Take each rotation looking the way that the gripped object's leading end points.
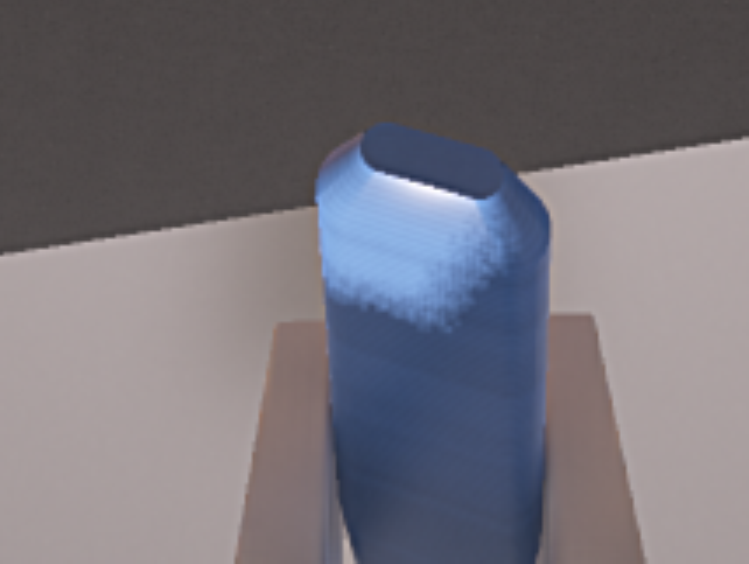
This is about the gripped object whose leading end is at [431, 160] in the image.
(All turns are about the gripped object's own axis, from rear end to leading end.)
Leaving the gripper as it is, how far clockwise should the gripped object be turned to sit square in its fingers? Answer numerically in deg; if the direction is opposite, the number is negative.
17
